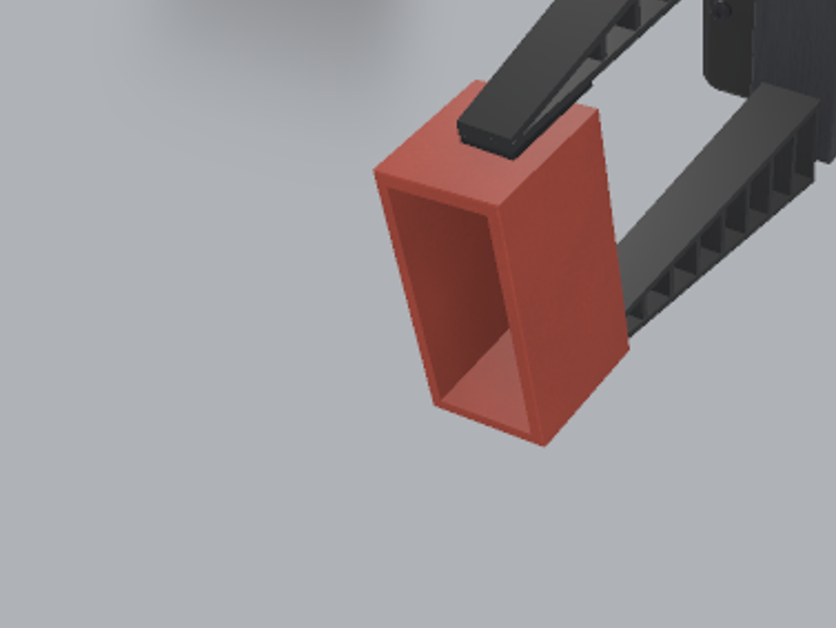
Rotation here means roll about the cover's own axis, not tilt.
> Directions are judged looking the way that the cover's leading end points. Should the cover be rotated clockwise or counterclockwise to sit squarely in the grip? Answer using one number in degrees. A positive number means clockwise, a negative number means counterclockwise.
-5
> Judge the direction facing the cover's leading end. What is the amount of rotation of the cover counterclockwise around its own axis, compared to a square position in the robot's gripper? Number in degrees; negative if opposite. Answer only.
5
